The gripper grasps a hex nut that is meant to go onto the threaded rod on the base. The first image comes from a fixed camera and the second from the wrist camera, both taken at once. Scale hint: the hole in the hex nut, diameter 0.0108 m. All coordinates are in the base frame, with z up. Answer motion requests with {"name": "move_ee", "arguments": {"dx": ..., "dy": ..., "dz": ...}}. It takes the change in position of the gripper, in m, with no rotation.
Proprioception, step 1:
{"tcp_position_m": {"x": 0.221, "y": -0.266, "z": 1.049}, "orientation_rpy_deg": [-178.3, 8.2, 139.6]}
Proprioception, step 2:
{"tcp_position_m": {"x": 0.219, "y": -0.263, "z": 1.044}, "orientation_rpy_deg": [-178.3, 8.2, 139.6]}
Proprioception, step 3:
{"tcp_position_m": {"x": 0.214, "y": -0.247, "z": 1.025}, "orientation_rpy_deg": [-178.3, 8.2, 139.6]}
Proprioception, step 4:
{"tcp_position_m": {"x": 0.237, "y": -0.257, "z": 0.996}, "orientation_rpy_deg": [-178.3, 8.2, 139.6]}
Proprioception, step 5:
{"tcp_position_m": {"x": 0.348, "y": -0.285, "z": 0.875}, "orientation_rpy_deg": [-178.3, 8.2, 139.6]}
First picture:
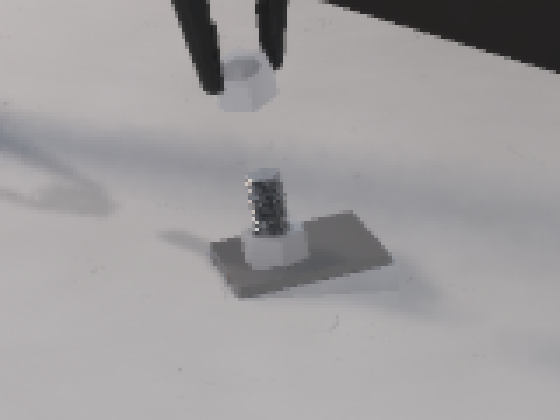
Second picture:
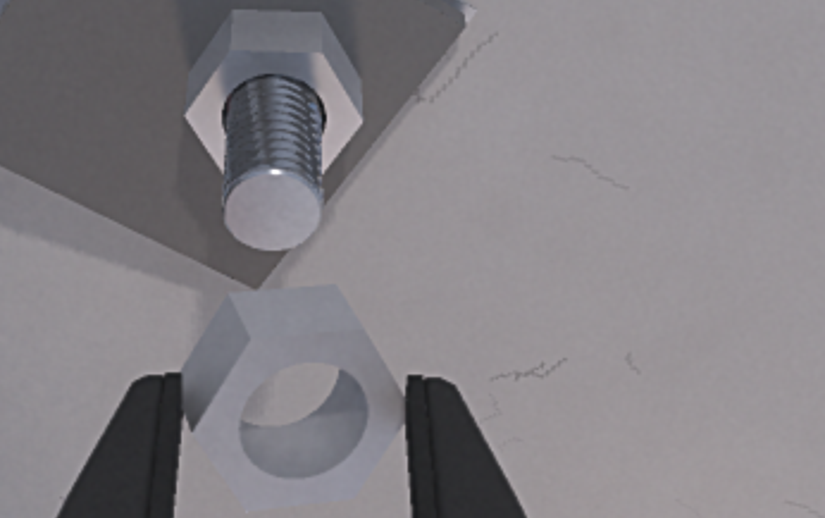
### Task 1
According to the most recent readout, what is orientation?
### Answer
[-178.3, 8.2, 139.6]
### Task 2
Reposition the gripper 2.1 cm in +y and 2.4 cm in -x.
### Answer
{"name": "move_ee", "arguments": {"dx": -0.024, "dy": 0.021, "dz": 0.000}}
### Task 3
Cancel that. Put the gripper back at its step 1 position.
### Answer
{"name": "move_ee", "arguments": {"dx": -0.127, "dy": 0.019, "dz": 0.174}}
